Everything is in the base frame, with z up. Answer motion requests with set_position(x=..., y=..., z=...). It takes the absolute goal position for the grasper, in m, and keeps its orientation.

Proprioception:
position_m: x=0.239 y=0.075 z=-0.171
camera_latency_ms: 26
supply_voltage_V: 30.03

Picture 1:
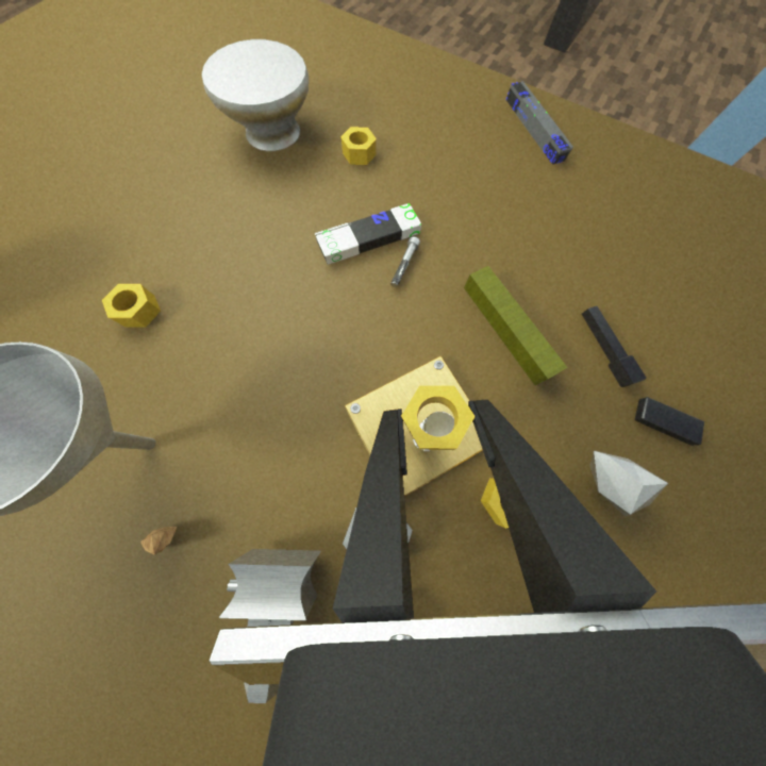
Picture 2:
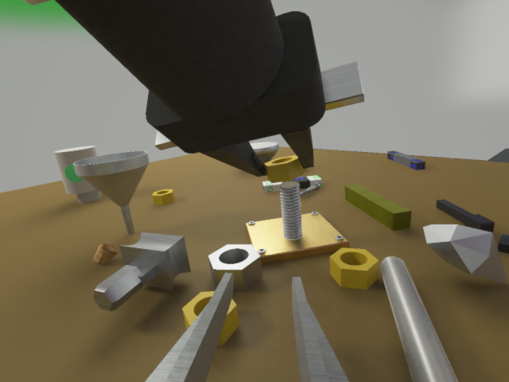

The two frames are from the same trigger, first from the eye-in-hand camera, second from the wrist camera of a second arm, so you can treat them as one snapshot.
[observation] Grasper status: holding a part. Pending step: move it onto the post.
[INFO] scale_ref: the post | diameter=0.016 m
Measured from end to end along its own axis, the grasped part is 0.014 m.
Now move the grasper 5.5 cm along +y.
set_position(x=0.239, y=0.130, z=-0.171)
